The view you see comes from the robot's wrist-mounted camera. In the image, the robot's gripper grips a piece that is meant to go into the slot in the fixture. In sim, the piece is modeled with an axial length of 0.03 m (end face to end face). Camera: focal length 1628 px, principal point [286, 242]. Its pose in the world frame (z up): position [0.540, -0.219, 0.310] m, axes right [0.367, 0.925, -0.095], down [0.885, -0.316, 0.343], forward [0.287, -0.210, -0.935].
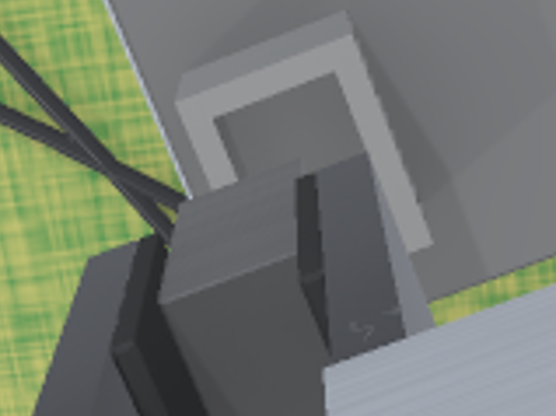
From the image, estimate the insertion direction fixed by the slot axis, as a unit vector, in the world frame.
[0.00, -0.11, -0.99]
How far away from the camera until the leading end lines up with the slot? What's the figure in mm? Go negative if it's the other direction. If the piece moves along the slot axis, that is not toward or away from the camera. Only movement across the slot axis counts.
-0.4
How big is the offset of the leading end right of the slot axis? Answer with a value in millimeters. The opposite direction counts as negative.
-3.8
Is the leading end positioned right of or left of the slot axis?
Left
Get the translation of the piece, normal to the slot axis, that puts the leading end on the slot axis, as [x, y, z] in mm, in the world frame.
[0.9, 3.7, -0.4]
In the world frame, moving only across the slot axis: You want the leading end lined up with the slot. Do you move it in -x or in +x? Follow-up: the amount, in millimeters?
+x, 0.9 mm
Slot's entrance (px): [305, 174]
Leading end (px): [274, 260]
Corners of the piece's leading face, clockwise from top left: [179, 202], [301, 156], [366, 317], [248, 361]
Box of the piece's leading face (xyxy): [179, 156, 366, 361]
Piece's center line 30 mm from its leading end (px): [271, 370]
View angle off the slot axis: 16°
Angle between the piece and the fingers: 0°
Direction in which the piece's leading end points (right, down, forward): [0.00, -0.31, 0.95]
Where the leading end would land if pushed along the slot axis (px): [274, 178]
